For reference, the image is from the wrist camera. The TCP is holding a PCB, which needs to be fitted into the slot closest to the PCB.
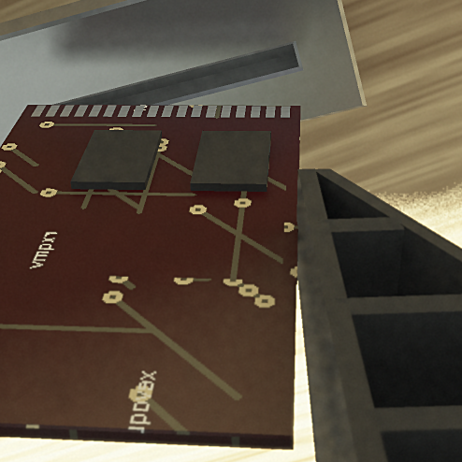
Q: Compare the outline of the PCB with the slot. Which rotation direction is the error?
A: Clockwise
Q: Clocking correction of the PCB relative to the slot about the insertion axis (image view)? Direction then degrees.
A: CCW 14 deg
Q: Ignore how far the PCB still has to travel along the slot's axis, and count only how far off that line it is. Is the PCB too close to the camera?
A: Yes.
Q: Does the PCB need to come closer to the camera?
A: No.
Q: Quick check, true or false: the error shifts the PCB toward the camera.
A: True
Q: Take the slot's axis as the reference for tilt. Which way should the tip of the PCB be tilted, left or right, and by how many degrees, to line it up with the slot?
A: Left, 3 degrees
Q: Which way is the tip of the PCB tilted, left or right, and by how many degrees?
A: Right, 3 degrees
